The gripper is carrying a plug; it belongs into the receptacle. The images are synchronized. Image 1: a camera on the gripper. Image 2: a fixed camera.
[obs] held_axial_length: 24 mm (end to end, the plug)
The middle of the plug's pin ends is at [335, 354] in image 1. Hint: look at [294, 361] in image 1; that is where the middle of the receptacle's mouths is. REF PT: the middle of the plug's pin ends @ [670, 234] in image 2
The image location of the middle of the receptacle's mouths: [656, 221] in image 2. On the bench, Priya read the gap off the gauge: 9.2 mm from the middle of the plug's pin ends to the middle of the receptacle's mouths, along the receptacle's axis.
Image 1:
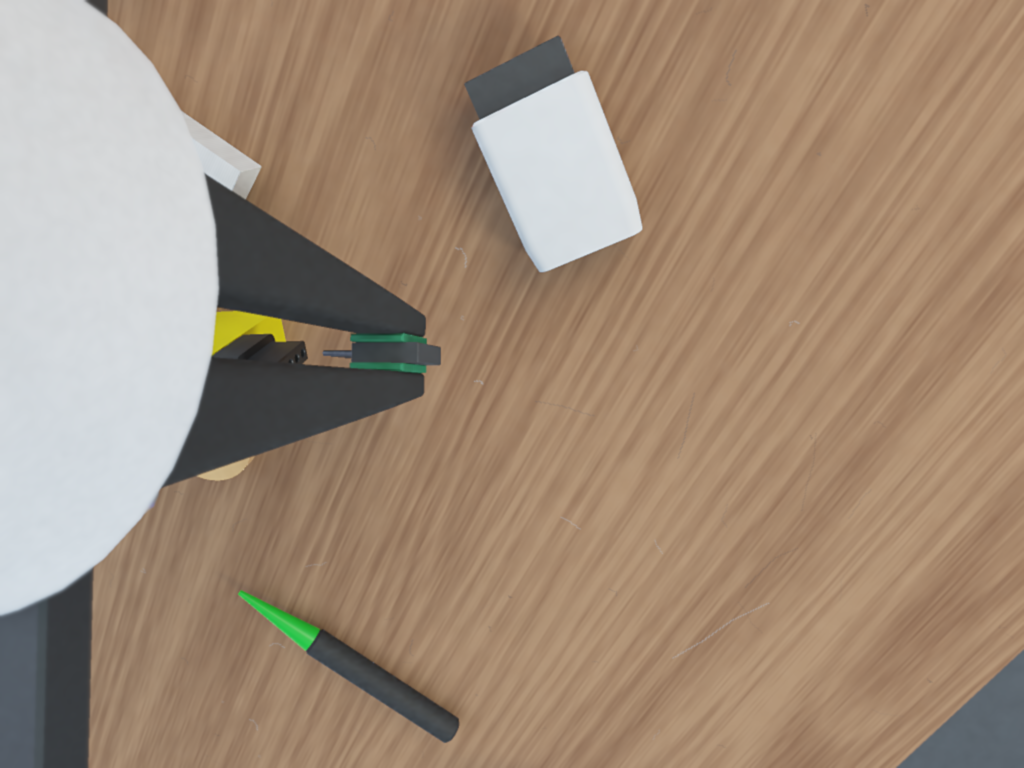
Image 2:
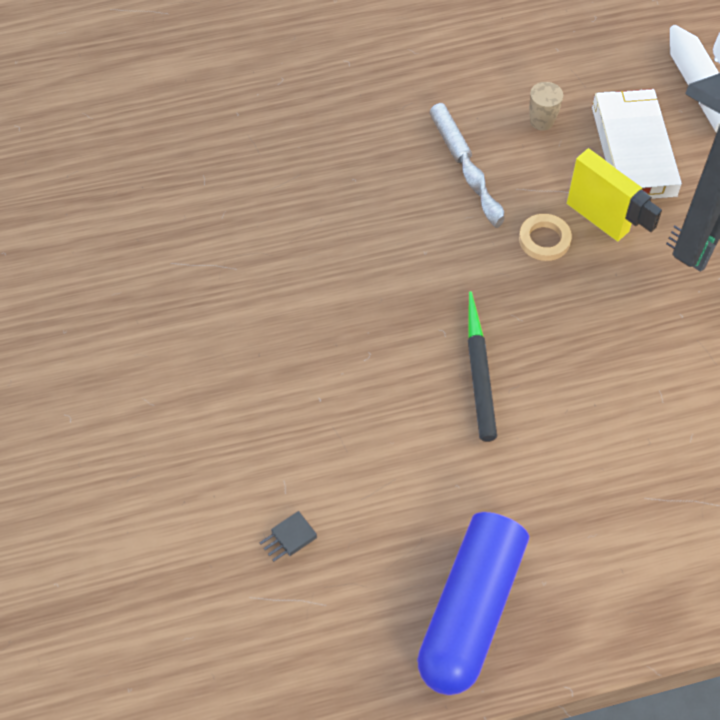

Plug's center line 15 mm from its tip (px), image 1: [394, 354]
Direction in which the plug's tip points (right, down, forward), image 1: [-0.97, -0.01, 0.24]
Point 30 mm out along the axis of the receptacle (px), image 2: [703, 255]
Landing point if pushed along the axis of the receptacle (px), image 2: [656, 224]
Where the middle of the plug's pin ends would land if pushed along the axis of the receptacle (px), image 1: [298, 355]
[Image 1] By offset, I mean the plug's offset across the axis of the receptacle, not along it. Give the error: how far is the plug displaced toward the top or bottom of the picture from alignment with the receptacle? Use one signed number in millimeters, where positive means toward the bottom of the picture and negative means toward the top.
-1.3 mm
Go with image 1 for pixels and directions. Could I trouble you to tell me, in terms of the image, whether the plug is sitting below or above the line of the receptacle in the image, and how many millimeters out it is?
Above, 1.3 mm
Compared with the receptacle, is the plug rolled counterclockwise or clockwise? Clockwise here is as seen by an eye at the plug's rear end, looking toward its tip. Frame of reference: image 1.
Clockwise
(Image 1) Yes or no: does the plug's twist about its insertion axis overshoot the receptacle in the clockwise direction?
Yes
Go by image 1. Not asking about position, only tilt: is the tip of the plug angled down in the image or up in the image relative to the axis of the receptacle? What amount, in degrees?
2 degrees up
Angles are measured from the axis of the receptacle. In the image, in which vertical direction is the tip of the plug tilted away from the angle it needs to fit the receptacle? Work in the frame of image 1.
Up
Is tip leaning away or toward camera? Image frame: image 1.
away
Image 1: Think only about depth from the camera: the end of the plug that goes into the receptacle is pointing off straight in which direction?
Away from the camera
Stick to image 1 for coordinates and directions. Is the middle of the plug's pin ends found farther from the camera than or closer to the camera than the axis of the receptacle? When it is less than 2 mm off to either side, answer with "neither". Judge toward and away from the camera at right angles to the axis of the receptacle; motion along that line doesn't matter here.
Farther
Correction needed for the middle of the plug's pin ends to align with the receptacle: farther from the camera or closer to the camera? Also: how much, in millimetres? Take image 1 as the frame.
2.5 mm closer
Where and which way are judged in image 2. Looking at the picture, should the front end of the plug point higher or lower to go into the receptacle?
higher
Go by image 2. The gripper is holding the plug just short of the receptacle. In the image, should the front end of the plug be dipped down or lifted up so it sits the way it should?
up
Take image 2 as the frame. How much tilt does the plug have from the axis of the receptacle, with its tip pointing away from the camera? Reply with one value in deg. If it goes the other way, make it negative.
+4
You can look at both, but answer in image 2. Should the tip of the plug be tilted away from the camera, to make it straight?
No
